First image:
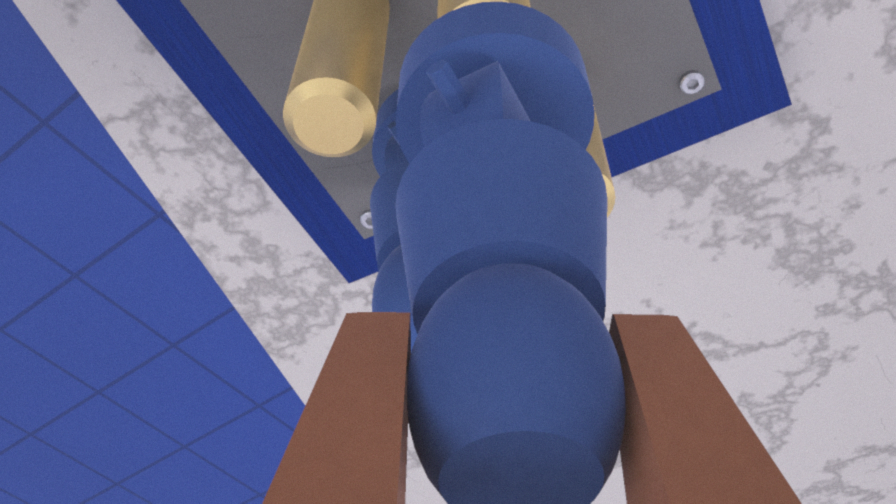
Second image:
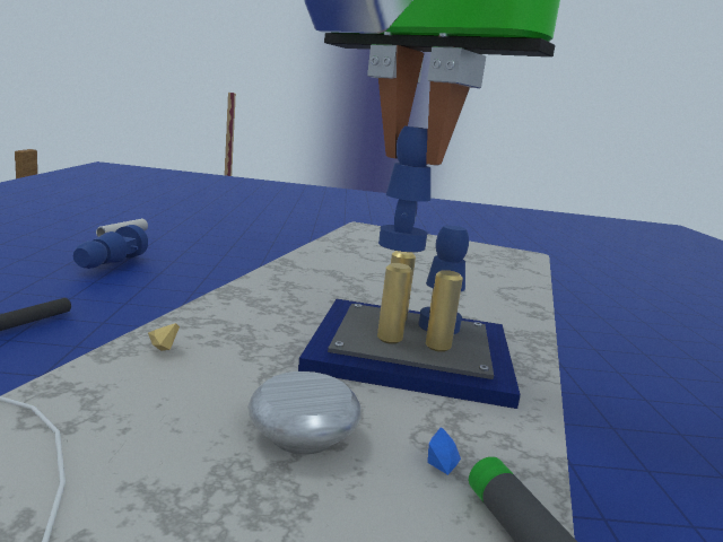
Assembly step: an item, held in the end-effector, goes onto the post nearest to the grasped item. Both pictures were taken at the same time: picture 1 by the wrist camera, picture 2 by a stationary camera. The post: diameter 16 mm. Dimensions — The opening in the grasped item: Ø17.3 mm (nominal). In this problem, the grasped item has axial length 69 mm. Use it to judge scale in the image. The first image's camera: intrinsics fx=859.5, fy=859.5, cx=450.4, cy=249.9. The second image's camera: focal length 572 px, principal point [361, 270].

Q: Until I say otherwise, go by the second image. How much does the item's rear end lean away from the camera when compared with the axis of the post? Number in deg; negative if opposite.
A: 0
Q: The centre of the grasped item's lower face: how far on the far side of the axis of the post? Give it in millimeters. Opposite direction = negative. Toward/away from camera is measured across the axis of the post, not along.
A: 0.4
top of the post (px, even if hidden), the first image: [486, 50]
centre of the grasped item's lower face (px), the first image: [492, 88]
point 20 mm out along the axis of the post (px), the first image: [491, 116]
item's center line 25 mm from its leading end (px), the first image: [499, 188]
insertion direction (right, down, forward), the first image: [0.00, -0.65, 0.76]
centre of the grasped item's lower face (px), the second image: [401, 246]
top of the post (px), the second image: [399, 265]
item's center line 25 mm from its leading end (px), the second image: [407, 204]
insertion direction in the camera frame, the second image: [-0.11, 0.96, 0.27]
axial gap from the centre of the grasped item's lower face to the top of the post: 12.0 mm
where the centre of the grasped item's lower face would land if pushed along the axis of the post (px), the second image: [399, 265]
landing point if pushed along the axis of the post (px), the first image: [489, 51]
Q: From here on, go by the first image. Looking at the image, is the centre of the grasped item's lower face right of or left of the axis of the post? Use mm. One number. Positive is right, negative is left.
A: 0.5
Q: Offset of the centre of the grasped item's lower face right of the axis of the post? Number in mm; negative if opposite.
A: 0.5
